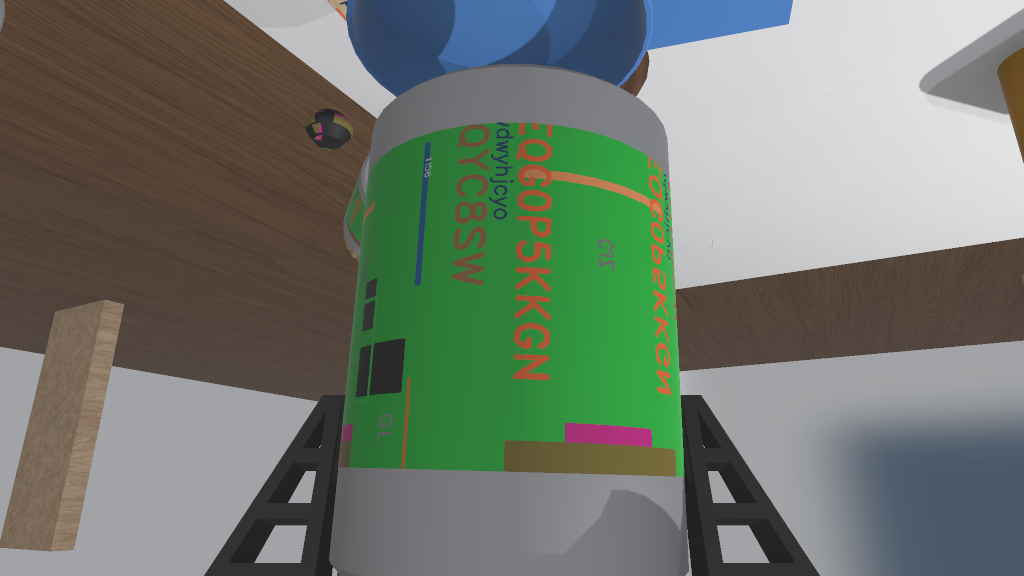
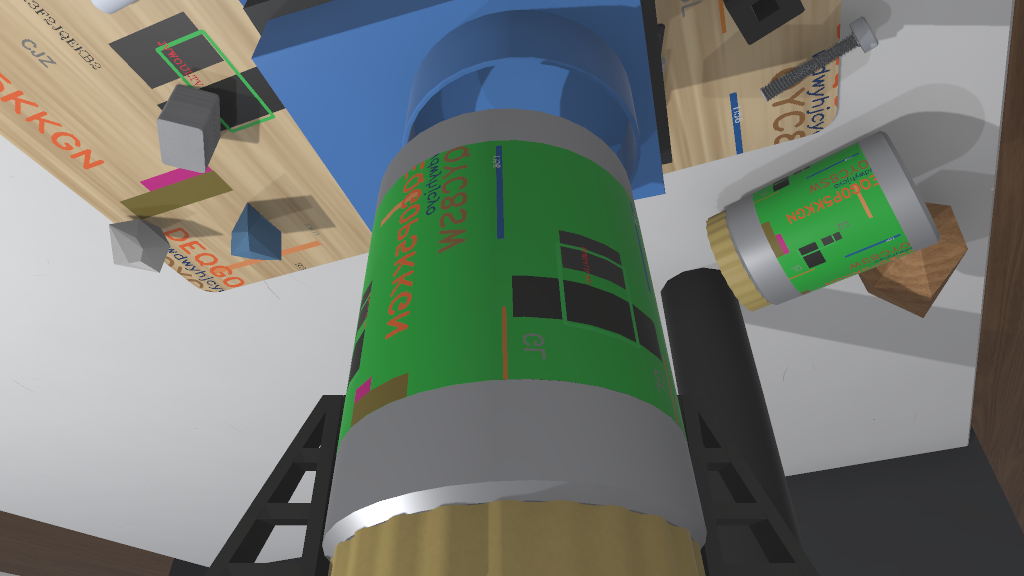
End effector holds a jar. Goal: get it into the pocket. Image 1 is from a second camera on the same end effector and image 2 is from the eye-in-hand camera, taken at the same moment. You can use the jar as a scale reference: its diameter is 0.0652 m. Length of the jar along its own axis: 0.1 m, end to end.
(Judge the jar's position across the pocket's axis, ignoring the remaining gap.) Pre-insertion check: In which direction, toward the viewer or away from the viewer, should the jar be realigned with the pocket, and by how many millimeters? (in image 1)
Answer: Toward the viewer, 5.5 mm
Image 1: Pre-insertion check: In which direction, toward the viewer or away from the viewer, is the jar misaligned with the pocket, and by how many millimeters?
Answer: Away from the viewer, 5.5 mm
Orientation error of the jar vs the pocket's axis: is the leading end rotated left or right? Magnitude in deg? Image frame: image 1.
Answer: right, 2 deg
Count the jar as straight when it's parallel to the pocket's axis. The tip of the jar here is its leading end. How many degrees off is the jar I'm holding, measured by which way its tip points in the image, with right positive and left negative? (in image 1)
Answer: 2°
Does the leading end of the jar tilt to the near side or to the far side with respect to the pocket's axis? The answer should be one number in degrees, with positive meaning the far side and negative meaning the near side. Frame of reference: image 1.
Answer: -2
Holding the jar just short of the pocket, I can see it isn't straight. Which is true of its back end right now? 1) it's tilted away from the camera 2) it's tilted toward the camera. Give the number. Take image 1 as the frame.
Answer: 1
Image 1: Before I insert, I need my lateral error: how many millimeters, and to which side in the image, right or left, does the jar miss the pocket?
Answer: 4.4 mm, right
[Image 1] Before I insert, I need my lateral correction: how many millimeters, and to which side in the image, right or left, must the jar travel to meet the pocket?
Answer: 4.4 mm, left
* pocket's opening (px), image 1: (500, 43)
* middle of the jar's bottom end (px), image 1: (519, 148)
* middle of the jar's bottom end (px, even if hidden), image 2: (505, 210)
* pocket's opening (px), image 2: (521, 164)
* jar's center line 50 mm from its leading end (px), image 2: (510, 375)
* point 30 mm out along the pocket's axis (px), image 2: (522, 241)
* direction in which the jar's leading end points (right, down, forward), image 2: [-0.03, -0.77, 0.63]
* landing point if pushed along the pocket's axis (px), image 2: (506, 149)
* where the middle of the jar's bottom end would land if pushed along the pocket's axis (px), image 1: (519, 59)
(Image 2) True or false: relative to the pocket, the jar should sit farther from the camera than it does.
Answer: True
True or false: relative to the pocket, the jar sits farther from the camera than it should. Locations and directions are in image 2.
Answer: False
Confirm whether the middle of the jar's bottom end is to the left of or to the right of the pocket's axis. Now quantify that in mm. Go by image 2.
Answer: left, 4.4 mm
